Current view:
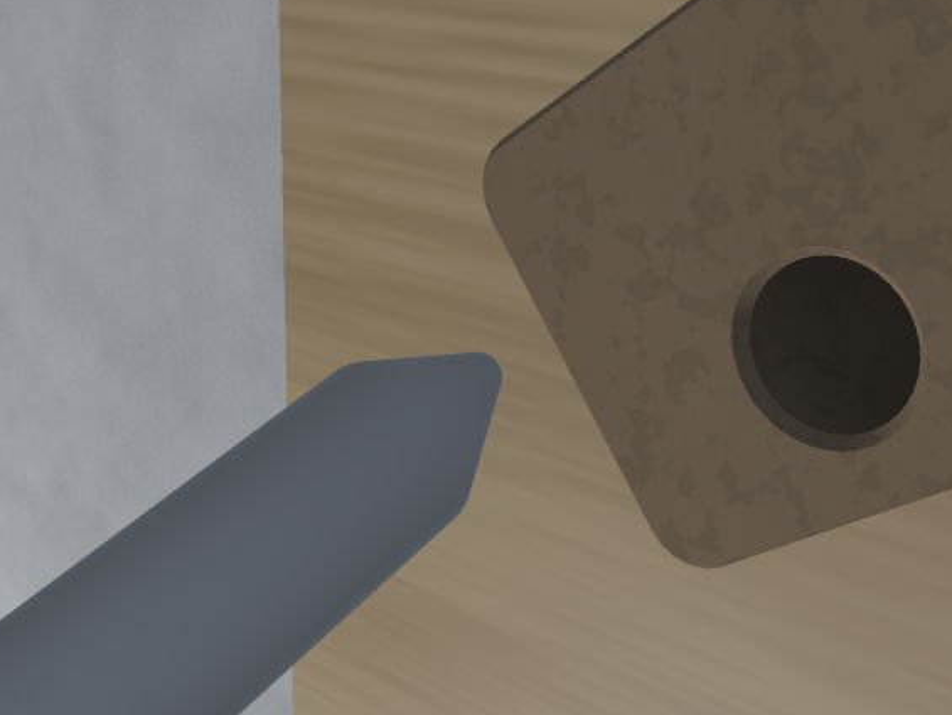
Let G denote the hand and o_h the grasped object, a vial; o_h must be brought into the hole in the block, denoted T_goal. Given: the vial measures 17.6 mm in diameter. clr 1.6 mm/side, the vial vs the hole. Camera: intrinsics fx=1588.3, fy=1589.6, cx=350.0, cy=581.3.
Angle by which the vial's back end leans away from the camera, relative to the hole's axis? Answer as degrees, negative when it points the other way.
-2
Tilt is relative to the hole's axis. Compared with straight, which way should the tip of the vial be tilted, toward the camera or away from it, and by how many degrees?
Toward the camera, 2°
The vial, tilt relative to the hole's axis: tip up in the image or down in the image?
up
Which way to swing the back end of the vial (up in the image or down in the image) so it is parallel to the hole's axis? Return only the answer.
up
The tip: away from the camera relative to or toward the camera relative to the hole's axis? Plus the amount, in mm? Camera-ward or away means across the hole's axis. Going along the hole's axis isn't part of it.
away, 7.6 mm
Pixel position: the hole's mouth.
(824,351)
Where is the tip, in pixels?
(483,372)
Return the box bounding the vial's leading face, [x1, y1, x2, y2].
[465, 351, 502, 392]
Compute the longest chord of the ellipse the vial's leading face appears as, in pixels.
44 px
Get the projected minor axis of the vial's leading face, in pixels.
32 px
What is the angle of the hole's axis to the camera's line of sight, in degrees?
35°
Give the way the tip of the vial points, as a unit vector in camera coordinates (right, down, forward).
[0.59, -0.52, 0.62]
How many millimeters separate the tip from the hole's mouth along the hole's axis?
40.1 mm
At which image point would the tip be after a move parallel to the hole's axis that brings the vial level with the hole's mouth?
(708,257)
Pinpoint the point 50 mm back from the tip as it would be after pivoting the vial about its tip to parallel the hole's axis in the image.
(84,574)
